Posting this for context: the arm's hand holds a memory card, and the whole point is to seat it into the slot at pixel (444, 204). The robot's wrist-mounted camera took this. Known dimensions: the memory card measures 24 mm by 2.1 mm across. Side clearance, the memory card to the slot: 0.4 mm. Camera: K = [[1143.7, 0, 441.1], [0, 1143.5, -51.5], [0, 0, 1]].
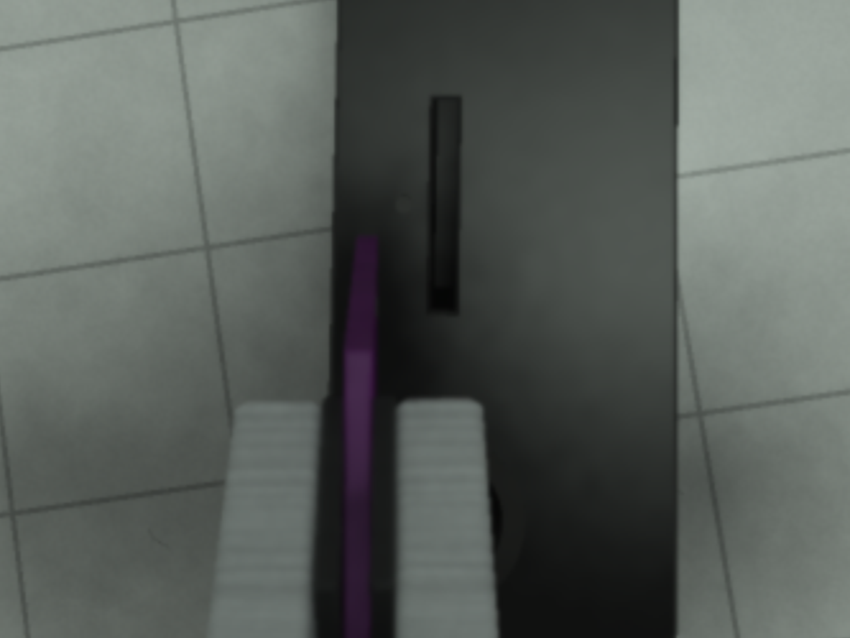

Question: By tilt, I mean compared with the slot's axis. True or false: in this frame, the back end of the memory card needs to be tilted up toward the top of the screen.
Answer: True

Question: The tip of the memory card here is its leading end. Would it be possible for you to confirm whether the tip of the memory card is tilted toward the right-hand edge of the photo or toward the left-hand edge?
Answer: It is tilted toward the left-hand edge.

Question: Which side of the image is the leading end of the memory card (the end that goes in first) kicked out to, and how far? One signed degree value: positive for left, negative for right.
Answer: 4.8°

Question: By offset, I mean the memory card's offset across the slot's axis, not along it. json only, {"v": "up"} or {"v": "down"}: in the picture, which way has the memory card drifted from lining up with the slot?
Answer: {"v": "down"}

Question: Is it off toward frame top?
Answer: No

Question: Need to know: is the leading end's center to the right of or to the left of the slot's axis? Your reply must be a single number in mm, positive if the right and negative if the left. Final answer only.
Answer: -7.5

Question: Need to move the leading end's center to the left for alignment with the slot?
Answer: no
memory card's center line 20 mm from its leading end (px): x=361, y=436
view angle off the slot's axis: 8.9°
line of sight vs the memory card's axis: 20.6°

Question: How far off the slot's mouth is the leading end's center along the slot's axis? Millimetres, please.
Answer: Hard to tell when looking along the axis: about 12 to 27 mm. A side view would help.
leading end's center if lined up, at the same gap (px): x=438, y=228
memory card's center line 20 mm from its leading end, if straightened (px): x=342, y=414
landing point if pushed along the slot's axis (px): x=380, y=312
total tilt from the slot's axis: 7.1°
